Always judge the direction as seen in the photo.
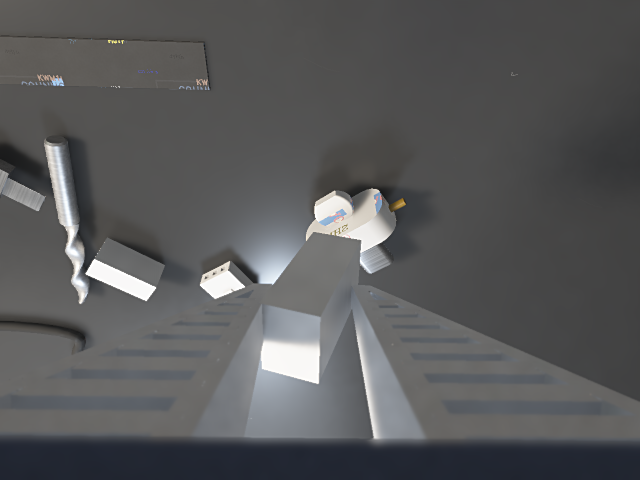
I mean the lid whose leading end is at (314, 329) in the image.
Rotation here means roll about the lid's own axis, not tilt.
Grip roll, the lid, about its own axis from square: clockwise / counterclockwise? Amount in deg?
19° clockwise
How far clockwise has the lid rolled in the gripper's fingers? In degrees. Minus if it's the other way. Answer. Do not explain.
19
